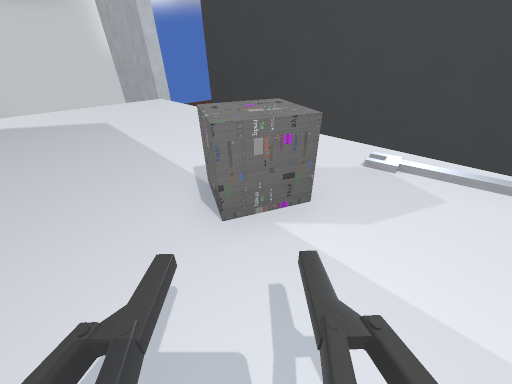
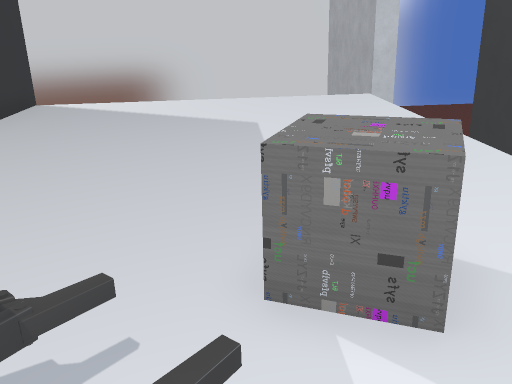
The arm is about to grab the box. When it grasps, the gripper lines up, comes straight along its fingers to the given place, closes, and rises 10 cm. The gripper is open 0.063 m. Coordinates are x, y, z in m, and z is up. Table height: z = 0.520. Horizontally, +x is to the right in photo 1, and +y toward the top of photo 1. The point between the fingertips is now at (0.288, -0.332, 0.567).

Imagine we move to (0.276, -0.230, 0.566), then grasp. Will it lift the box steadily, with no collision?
No.

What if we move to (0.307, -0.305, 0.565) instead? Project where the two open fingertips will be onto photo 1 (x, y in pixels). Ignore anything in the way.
(220, 227) and (321, 224)

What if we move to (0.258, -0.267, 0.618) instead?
(144, 127) and (242, 125)
